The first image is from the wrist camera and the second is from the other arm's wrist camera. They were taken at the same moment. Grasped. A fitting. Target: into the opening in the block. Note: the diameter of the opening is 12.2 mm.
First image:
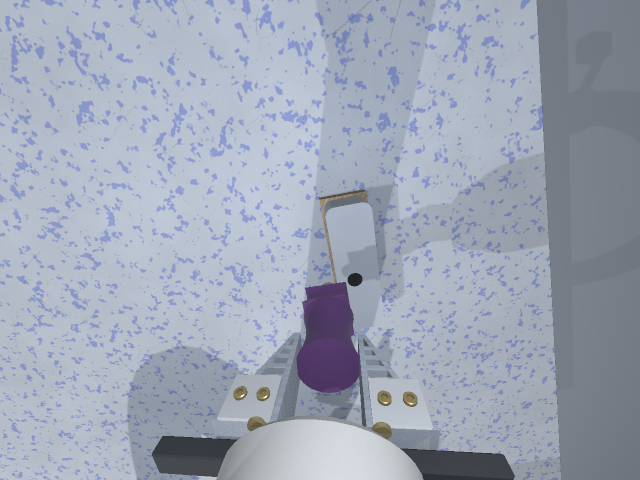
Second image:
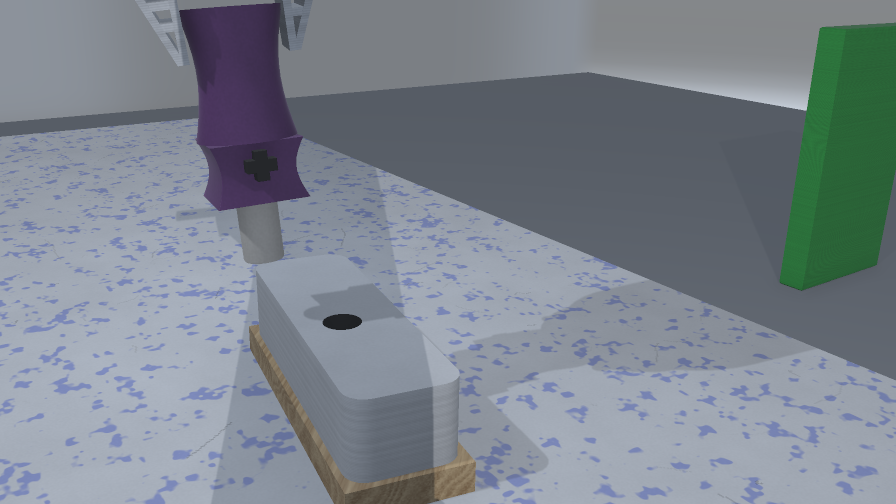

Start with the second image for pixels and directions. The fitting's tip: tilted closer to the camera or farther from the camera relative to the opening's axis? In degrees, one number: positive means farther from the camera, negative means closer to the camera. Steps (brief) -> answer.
If it were straight, the fitting would be seen about 70° from end-on
It's seen about 75° from end-on
Its back end leans 75 - 70 = 5° farther from the camera, so its tip points closer to the camera
Answer: -5

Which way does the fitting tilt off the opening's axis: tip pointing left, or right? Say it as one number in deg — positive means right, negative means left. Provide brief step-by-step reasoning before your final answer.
Tip at (264, 258)
50 mm back along its center line: (240, 90)
If it were straight, that would be at (255, 90)
The difference has a component of 14.9 px left
At about 3.63 px/mm, that's 14.9 / 3.63 = 4.1 mm
Its back end leans asin(4.1 / 50) = 5° that way, so its tip points right
Answer: 5

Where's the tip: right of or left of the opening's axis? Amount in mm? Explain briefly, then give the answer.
Tip at (264, 258), opening at (342, 321)
Gap along the axis ≈ 20.9 mm
Pushed straight in, it lands at (267, 322)
Its miss has a component of 74.4 px left
Scale that way ≈ 3.28 px/mm
Offset = 74.4 / 3.28 = 22.7 mm
Answer: 22.7 mm left
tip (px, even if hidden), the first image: (328, 289)
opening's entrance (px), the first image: (355, 279)
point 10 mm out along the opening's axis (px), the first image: (357, 286)
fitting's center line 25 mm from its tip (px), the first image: (328, 308)
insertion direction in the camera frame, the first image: [-0.04, -0.35, 0.94]
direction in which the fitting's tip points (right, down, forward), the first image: [0.04, -0.27, 0.96]
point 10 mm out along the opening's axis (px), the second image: (341, 291)
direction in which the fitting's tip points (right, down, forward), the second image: [0.07, 0.96, 0.28]
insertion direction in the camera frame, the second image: [-0.02, 0.94, 0.33]
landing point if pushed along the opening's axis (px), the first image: (327, 275)
